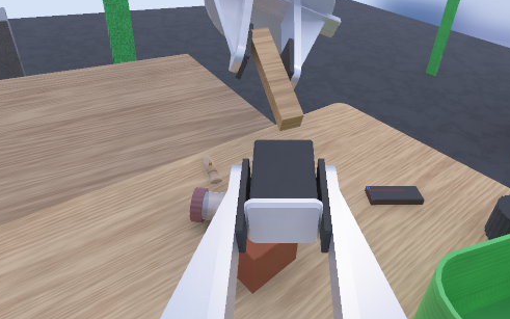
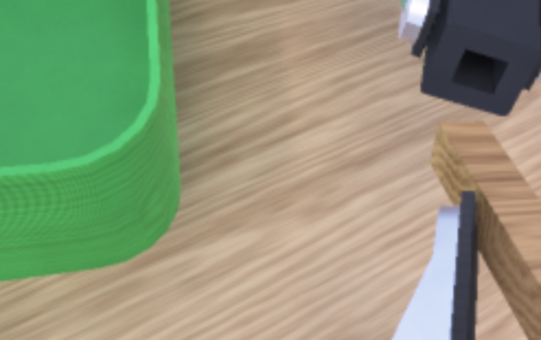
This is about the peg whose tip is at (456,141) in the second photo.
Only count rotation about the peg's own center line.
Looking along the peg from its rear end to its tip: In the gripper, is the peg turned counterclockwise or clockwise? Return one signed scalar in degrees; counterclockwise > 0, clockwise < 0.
-17
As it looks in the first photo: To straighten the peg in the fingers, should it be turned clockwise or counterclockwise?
Clockwise
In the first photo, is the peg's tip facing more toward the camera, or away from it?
Toward
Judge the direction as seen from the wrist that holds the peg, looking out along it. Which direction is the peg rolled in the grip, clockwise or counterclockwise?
Clockwise
